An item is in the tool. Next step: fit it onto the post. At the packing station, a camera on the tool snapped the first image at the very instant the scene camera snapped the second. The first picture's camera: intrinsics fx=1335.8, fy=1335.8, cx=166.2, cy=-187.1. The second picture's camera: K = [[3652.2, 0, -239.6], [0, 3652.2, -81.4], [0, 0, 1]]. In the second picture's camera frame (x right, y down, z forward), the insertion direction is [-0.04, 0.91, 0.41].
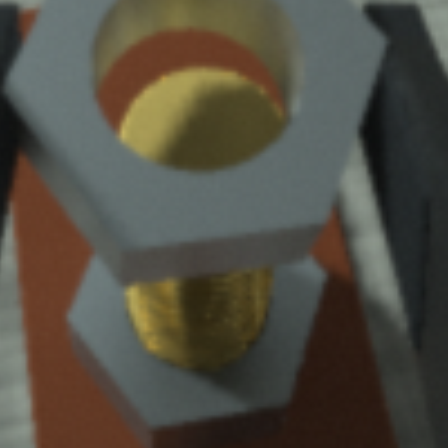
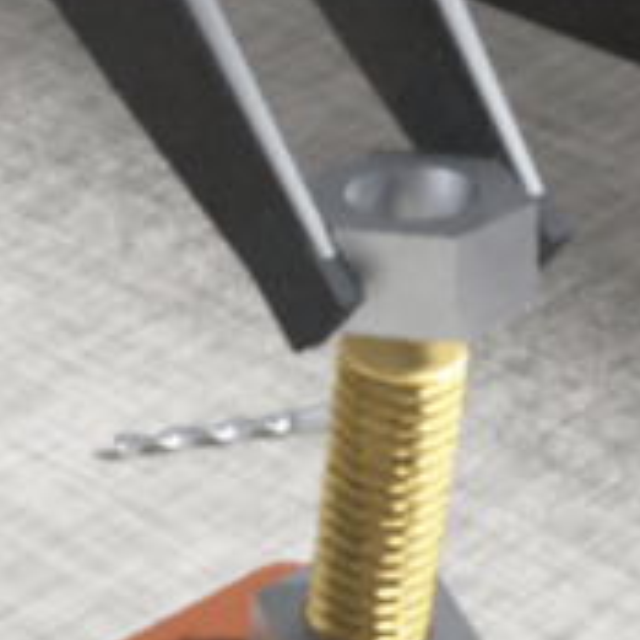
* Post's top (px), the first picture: [205, 144]
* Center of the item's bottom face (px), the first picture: [189, 118]
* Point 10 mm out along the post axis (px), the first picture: [206, 111]
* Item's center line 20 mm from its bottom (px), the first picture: [197, 66]
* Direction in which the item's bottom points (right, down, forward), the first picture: [-0.03, 0.50, 0.87]
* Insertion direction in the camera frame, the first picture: [0.00, 0.62, 0.79]
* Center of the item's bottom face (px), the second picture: [414, 295]
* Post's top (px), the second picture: [402, 344]
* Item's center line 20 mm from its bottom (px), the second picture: [413, 194]
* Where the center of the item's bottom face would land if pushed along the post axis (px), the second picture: [408, 340]
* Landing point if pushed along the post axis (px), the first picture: [188, 150]

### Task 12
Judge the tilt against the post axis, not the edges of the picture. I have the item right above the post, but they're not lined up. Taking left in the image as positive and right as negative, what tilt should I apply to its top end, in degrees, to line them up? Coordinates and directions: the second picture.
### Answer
-7°

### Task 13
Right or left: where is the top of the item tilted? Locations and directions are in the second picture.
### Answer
left

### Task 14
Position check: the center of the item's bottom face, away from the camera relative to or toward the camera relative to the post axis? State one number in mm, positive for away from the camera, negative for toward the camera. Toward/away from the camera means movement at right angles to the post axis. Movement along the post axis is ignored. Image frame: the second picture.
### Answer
2

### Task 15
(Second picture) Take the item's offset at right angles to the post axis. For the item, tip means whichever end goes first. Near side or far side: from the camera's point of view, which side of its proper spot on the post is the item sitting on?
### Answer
Far side

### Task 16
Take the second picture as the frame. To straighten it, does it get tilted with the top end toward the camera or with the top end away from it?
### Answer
Top toward

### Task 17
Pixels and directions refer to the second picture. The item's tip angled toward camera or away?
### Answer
toward

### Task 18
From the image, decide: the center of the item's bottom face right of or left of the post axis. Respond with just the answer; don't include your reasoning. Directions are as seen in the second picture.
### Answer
Right

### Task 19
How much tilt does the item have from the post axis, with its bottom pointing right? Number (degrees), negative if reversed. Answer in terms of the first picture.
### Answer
-2

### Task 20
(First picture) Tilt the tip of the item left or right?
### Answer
Right
